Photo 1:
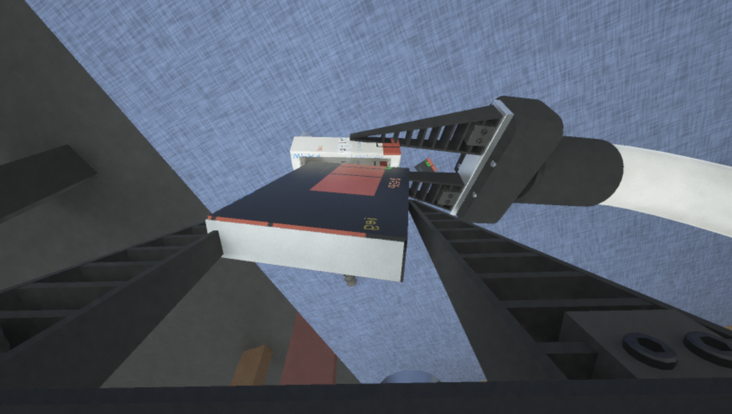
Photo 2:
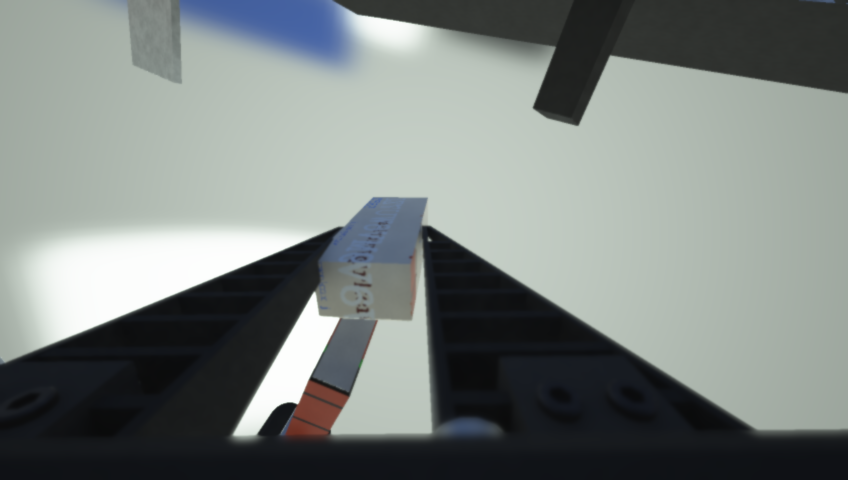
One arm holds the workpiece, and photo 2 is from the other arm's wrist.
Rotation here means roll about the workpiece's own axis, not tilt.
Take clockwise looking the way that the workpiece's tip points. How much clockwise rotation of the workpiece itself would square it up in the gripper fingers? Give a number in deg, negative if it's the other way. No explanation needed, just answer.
-4
